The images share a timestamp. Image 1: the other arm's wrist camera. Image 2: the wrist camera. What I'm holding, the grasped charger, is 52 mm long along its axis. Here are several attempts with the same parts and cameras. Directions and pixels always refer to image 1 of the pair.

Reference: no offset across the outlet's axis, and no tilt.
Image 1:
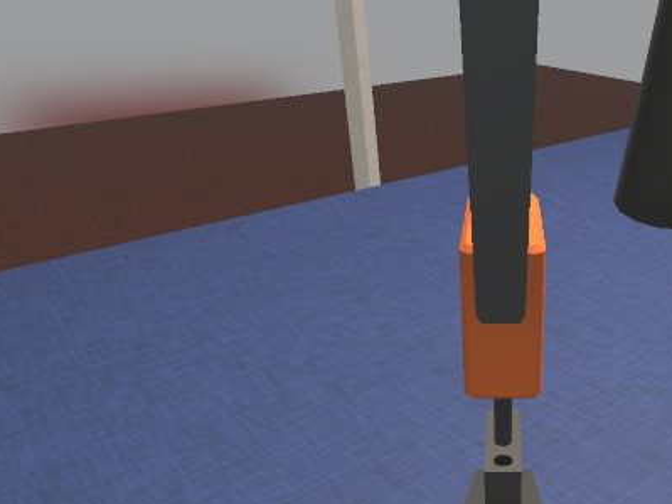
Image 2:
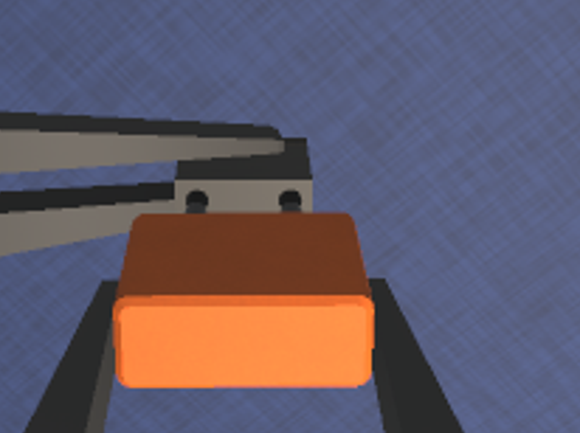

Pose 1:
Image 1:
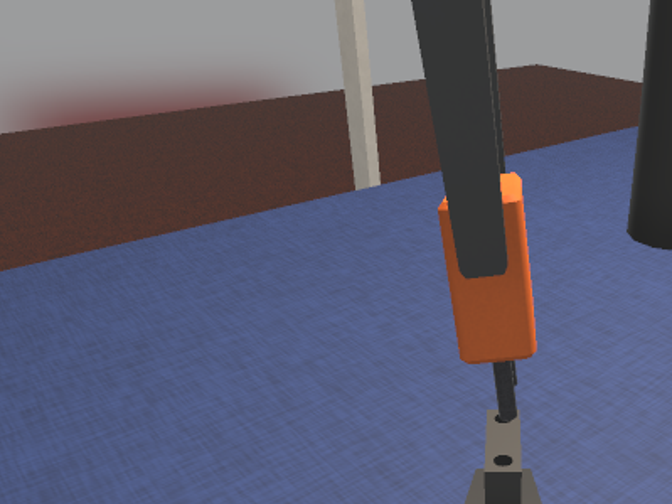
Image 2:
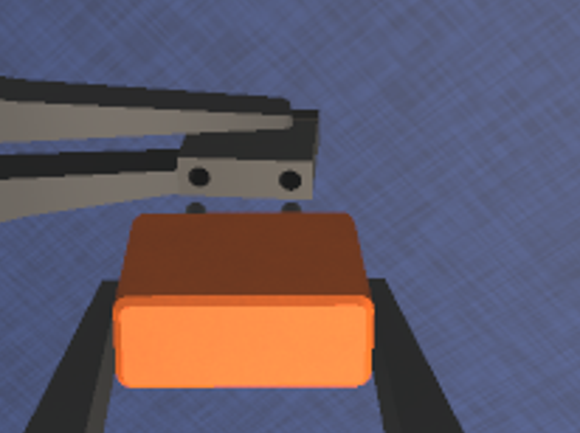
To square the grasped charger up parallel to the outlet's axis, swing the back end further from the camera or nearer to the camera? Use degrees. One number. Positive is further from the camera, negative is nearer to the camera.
-7
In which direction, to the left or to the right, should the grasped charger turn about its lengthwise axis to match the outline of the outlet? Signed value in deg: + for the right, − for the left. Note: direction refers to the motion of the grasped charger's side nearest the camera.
1
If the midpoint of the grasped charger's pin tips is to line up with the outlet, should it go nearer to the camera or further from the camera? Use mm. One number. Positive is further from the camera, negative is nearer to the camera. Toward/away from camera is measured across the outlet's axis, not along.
-1.0
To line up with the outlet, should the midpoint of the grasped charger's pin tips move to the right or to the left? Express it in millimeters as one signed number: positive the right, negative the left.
-1.5
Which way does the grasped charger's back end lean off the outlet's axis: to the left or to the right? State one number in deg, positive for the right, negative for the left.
-7
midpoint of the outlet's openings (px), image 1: (503, 438)
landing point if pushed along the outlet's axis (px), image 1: (508, 436)

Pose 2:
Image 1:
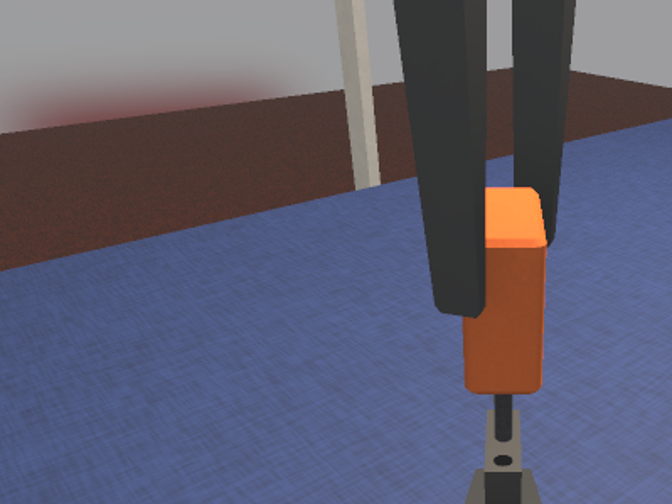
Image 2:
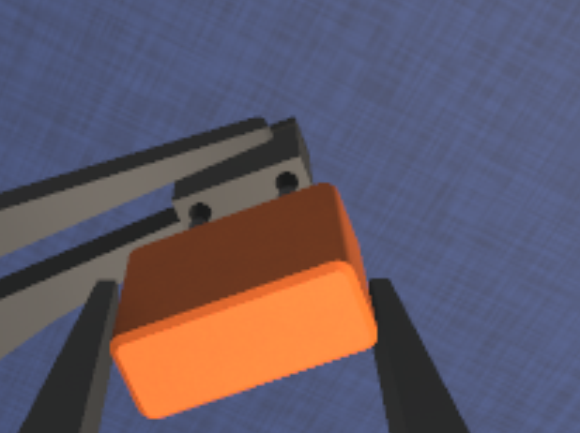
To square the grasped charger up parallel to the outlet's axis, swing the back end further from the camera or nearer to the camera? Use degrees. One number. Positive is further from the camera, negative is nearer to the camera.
0
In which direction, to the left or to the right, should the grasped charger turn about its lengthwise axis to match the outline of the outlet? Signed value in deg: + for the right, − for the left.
0
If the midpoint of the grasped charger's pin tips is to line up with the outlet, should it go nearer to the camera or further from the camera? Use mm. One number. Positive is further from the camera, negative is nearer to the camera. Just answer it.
-0.1
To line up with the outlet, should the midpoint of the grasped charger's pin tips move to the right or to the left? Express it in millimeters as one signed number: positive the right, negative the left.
-0.1
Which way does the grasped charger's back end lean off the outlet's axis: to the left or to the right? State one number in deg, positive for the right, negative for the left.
0
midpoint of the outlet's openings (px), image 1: (503, 438)
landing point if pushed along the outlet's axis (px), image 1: (503, 438)

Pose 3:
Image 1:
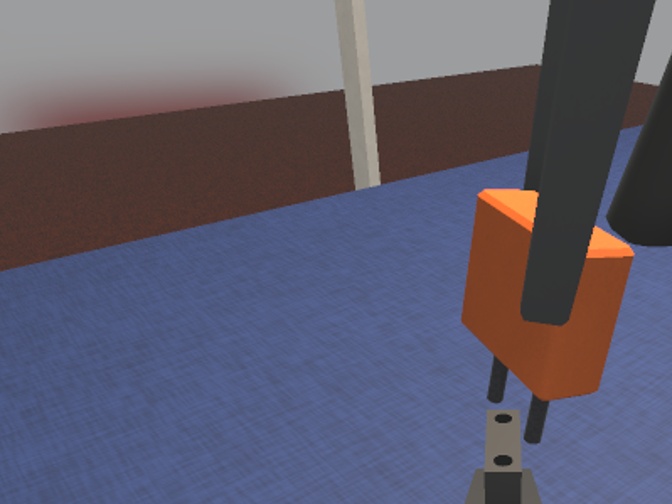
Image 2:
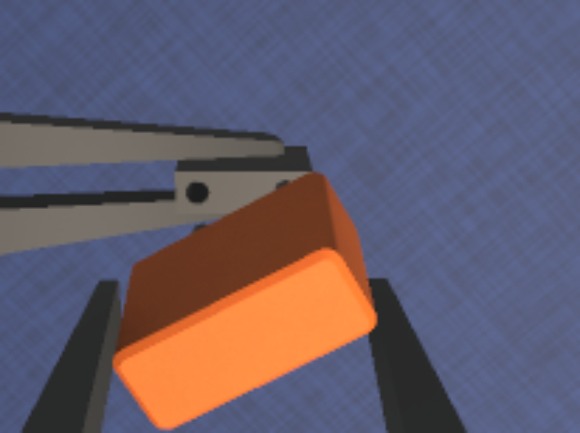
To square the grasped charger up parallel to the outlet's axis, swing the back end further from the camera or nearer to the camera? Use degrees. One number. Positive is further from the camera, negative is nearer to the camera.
0
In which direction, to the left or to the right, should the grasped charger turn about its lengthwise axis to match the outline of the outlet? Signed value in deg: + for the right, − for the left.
-29
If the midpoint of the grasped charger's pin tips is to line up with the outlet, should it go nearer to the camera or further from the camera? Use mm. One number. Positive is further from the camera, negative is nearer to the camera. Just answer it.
0.0
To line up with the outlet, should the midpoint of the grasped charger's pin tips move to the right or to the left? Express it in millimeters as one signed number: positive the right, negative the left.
-2.4
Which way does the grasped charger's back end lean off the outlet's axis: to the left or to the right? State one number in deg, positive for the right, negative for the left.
9
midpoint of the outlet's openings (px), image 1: (503, 438)
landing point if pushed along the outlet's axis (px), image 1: (512, 438)
